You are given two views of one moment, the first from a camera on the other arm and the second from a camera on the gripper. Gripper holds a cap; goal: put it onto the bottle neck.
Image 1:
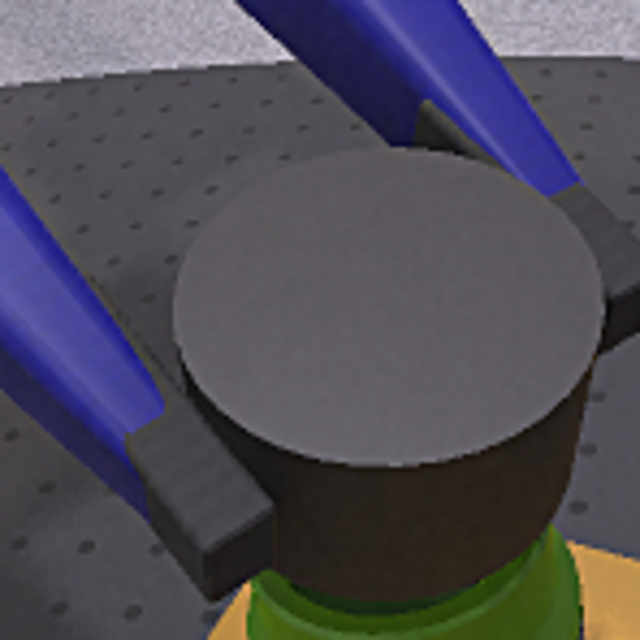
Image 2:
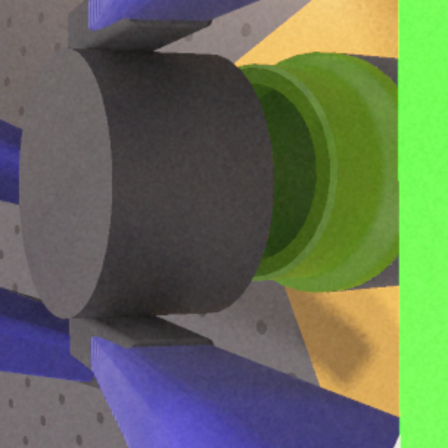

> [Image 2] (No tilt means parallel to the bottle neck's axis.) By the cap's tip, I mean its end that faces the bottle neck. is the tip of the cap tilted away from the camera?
no

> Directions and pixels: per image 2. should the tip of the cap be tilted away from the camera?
yes

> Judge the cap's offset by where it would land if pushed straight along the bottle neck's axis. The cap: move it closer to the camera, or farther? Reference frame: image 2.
Farther

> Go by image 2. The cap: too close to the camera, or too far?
Too close

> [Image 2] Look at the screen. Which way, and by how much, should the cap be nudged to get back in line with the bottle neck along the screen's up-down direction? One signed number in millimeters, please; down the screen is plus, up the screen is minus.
-2.0 mm
